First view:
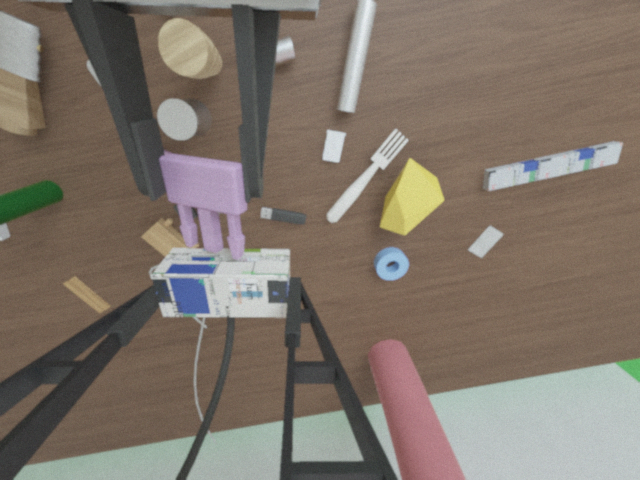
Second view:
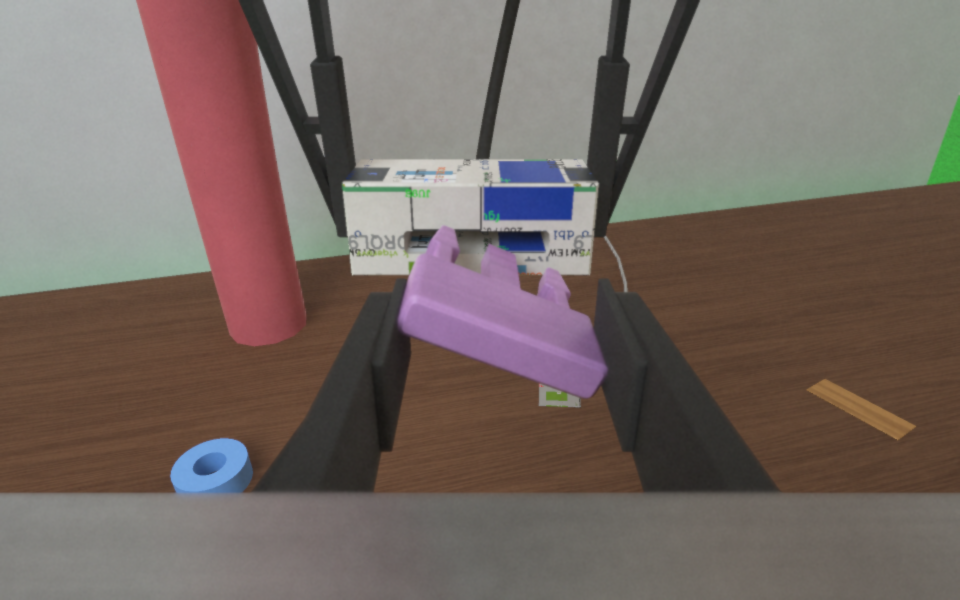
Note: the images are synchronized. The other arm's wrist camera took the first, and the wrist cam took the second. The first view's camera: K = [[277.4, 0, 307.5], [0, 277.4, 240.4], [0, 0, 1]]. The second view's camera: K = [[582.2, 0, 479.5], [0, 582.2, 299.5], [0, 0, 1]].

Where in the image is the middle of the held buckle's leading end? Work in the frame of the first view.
(214, 250)

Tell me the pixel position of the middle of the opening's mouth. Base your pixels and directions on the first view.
(224, 257)

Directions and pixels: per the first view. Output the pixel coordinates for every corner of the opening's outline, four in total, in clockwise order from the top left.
(189, 253), (261, 254), (259, 261), (185, 260)

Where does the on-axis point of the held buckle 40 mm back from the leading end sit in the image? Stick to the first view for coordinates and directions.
(200, 161)

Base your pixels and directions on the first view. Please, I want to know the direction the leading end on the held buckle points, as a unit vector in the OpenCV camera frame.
[-0.03, 0.87, 0.49]

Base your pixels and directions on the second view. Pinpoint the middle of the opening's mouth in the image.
(476, 242)

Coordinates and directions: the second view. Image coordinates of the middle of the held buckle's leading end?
(497, 257)

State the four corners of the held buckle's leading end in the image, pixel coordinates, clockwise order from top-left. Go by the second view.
(442, 224), (560, 271), (550, 288), (434, 242)

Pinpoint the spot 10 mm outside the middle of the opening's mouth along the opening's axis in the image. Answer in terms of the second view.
(476, 259)

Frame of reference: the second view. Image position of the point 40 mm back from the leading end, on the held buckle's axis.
(504, 350)

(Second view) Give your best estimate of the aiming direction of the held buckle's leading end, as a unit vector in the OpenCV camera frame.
[0.00, -0.45, 0.89]

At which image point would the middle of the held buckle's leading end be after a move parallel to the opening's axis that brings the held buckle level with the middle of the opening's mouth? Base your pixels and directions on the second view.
(497, 253)

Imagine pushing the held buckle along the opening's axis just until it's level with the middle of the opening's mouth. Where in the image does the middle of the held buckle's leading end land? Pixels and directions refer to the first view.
(215, 254)

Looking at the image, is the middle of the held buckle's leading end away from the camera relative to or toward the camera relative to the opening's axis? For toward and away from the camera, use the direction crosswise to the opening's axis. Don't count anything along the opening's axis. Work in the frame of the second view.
away

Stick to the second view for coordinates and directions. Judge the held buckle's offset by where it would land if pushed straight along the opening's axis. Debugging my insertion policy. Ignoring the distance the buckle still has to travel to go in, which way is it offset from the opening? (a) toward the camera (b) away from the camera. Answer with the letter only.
b

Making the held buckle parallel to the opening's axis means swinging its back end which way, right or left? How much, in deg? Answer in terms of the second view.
0°

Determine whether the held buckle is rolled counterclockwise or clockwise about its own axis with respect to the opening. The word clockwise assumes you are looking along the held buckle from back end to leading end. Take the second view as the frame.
clockwise

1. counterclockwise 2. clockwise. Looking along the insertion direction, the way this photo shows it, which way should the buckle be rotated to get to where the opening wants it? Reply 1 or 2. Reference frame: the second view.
1

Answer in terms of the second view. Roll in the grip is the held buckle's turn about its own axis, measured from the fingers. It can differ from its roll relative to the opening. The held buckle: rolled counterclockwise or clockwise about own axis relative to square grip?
clockwise
